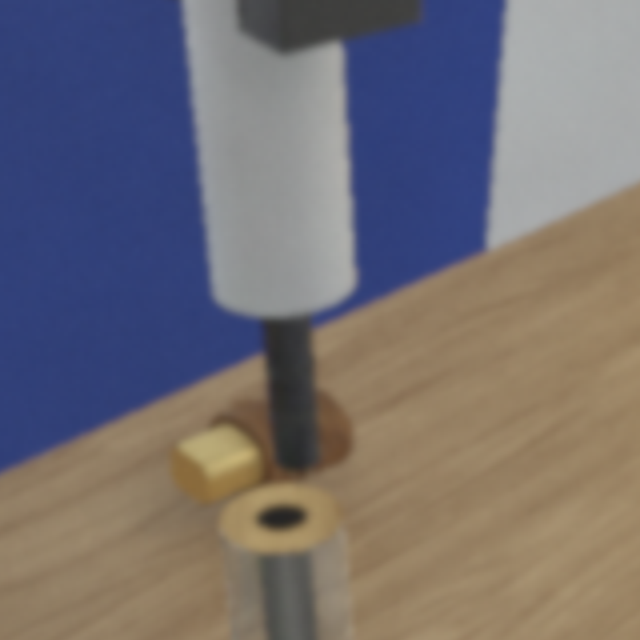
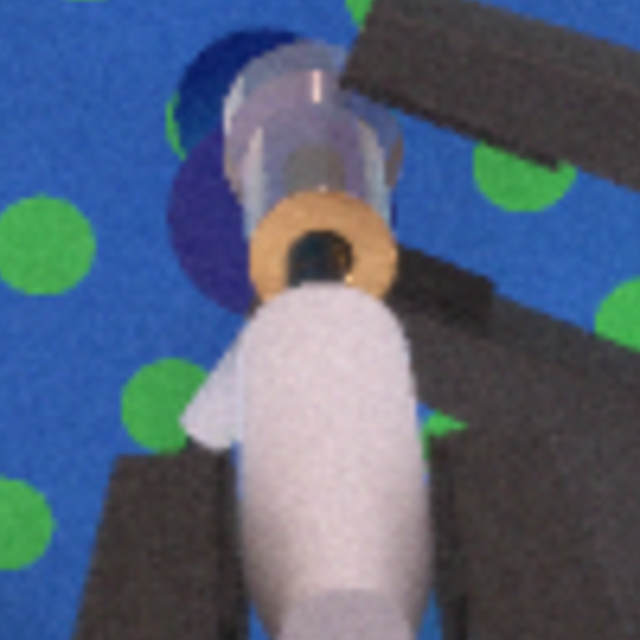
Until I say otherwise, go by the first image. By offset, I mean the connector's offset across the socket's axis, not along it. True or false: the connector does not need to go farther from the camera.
True
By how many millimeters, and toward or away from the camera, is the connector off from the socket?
1 mm away from the camera.
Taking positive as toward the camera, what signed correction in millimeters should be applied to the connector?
+1 mm
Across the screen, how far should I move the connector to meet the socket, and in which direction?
1 mm to the left
